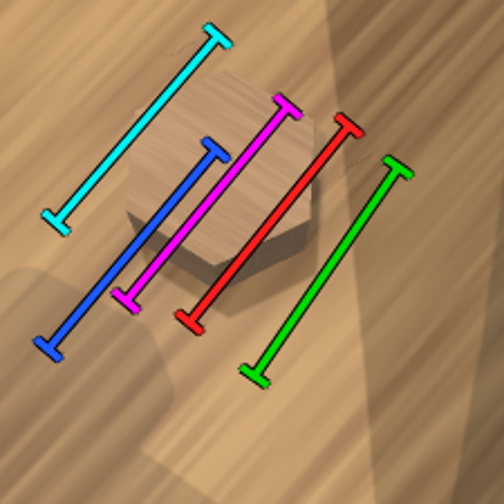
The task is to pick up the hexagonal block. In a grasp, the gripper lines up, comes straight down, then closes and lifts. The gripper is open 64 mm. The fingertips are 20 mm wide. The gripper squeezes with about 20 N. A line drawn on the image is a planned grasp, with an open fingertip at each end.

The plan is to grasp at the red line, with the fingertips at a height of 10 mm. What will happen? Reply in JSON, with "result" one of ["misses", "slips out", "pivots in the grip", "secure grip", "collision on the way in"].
{"result": "secure grip"}
